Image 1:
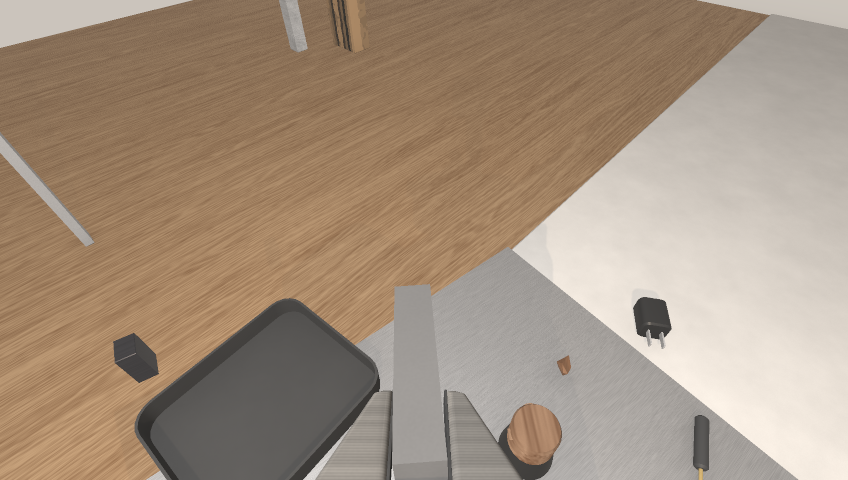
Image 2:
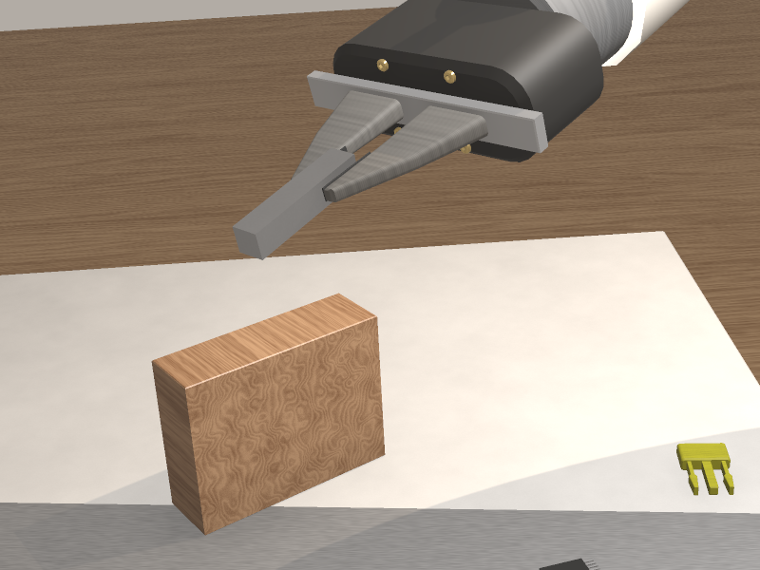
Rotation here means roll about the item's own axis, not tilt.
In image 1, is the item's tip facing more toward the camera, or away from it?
Away
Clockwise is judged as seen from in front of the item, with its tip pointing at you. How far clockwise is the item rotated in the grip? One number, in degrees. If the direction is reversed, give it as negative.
4
